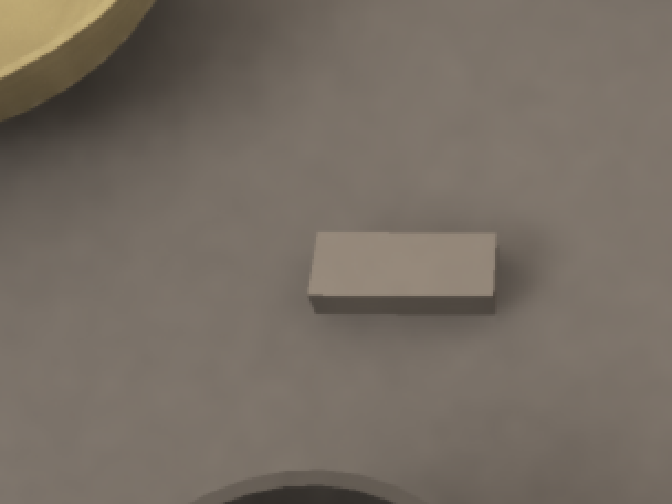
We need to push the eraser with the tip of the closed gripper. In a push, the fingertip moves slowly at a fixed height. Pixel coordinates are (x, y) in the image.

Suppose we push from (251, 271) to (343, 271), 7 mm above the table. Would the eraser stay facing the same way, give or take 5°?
Yes
